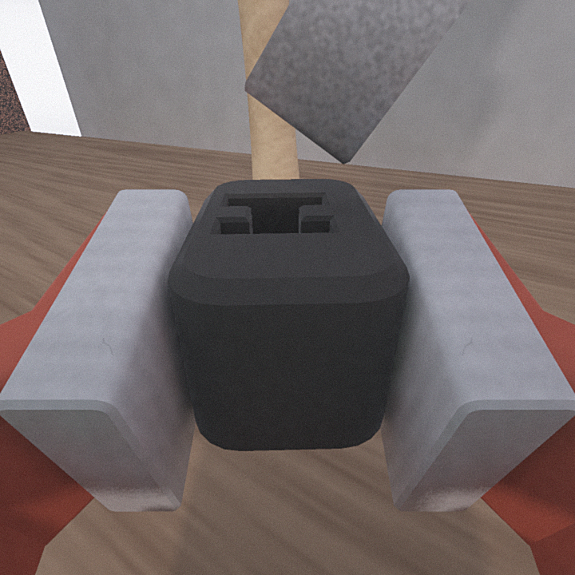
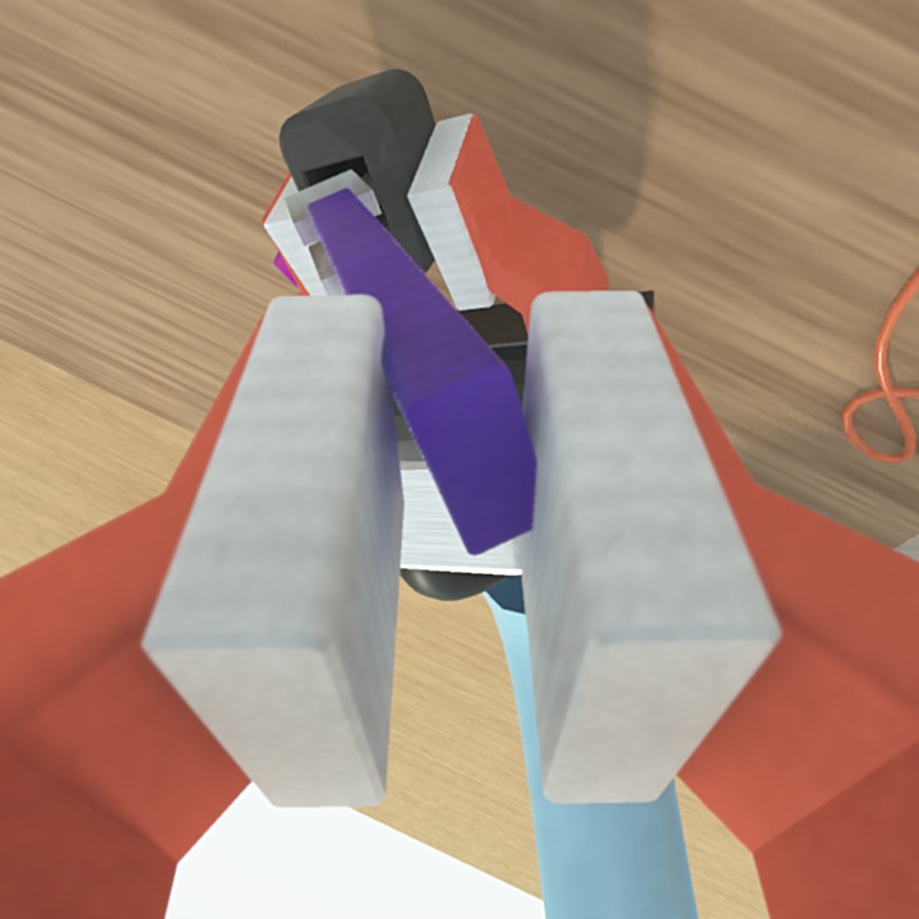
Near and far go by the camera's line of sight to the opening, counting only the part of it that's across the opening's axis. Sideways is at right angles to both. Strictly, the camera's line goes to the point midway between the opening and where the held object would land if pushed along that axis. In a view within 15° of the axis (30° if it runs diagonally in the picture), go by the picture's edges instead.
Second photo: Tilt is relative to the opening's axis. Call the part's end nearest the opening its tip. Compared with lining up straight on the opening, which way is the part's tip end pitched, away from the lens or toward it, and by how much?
Away from the lens, 33°
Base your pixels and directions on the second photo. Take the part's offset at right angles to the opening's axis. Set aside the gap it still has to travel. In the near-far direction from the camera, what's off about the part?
It's too near the camera.
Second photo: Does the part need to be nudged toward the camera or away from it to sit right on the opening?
Away from it
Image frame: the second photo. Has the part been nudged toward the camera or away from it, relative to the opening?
Toward it
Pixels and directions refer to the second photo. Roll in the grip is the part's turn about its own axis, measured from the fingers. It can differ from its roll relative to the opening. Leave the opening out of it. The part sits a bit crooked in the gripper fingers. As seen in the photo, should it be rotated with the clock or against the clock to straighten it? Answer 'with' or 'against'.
with
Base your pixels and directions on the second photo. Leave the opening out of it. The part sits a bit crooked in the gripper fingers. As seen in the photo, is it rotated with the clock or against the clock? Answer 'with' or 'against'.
against
